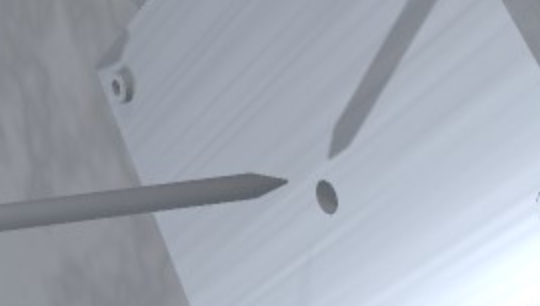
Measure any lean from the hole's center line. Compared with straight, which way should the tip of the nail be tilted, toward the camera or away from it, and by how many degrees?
Away from the camera, 3°
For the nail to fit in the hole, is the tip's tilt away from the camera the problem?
No
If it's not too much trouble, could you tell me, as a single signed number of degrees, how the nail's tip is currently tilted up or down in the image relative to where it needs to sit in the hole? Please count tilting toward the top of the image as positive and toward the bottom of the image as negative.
-4°
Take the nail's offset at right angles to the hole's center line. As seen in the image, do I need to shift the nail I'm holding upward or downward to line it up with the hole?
downward
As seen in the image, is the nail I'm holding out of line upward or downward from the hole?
upward
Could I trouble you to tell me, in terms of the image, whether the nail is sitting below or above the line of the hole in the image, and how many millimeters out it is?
Above, 2.4 mm
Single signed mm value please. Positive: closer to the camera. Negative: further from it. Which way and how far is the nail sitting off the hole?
-0.8
